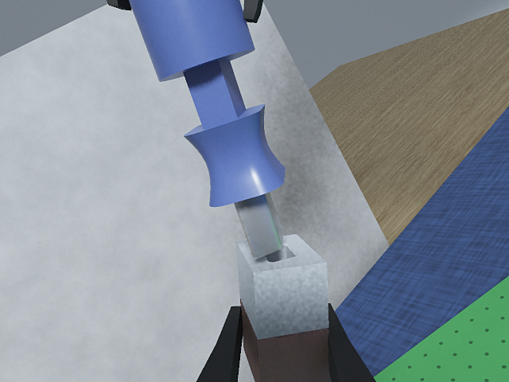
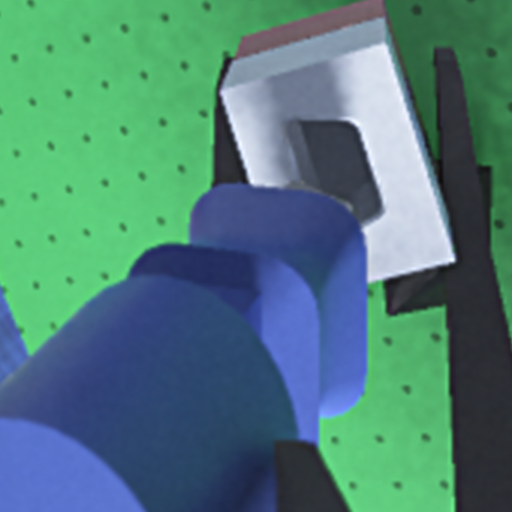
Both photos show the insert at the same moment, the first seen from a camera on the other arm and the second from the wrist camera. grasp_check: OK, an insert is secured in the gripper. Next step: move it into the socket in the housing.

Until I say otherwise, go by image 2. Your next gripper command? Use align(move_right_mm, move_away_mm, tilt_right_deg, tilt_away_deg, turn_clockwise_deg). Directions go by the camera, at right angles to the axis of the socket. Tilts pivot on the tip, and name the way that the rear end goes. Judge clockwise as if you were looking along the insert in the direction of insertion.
align(0.9, -5.7, 14, -6, -18)
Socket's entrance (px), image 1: [277, 251]
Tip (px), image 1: [269, 244]
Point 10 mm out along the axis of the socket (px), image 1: [275, 209]
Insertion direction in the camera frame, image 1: [0.06, 0.98, 0.20]
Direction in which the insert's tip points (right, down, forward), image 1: [0.31, 0.92, 0.24]
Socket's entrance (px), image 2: [336, 175]
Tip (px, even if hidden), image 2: [321, 243]
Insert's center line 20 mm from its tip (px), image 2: [254, 328]
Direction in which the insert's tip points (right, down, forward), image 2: [0.48, -0.24, 0.84]
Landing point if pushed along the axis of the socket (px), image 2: [322, 232]
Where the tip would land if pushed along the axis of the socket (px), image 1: [270, 259]
